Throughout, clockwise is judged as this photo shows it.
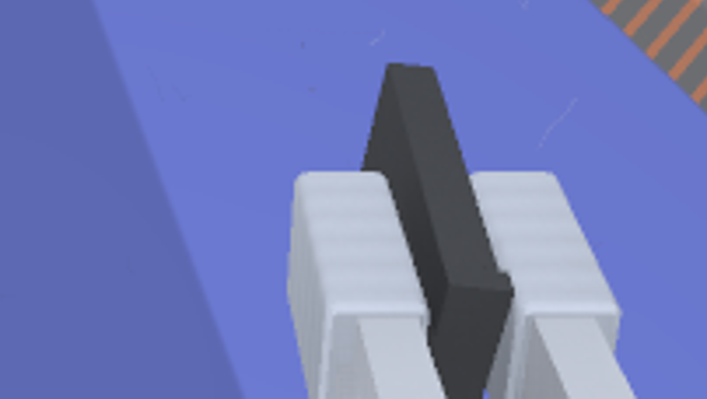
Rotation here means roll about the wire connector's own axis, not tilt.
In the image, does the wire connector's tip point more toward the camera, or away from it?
away
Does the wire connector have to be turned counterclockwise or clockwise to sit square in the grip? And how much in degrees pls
6° counterclockwise
